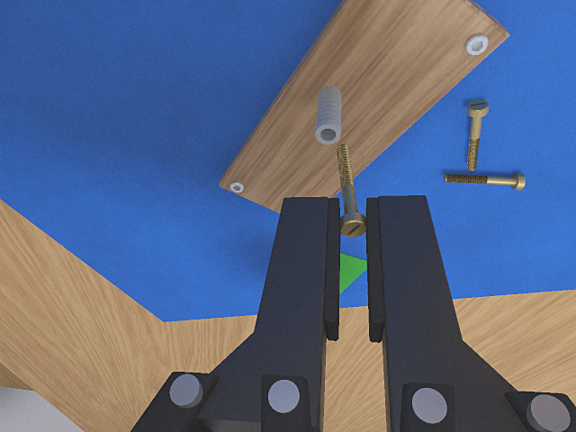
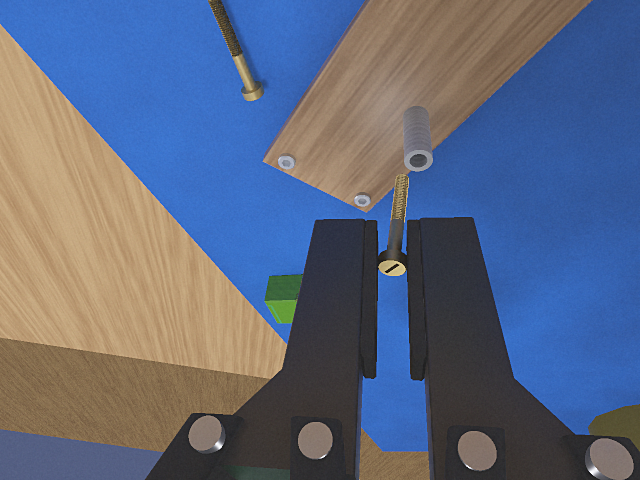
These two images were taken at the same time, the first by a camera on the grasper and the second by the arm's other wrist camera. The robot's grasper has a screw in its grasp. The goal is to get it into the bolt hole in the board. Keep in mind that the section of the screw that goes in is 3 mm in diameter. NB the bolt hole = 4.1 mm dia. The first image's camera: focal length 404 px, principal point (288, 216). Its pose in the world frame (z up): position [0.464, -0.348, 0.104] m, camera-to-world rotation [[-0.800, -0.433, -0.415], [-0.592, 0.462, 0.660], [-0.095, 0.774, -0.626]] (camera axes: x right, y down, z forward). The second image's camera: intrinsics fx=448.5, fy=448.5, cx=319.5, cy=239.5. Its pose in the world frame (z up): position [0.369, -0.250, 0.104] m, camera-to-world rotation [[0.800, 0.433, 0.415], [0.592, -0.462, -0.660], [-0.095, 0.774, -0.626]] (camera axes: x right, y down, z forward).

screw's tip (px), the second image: (402, 178)

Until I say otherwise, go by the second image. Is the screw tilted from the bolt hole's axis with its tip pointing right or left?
right

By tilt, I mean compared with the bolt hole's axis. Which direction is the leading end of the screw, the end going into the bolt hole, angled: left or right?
right
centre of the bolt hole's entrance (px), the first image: (327, 134)
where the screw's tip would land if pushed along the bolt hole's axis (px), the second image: (402, 161)
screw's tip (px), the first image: (342, 148)
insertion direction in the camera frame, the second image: [0.09, -0.77, 0.63]
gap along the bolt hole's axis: 5.5 mm
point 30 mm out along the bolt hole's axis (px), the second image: (425, 266)
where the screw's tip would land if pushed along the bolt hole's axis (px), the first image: (342, 133)
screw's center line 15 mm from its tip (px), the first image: (348, 193)
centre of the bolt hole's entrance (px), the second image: (418, 160)
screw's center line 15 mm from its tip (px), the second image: (396, 228)
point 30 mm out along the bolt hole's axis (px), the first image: (323, 228)
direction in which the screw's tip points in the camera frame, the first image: [0.00, -0.77, 0.64]
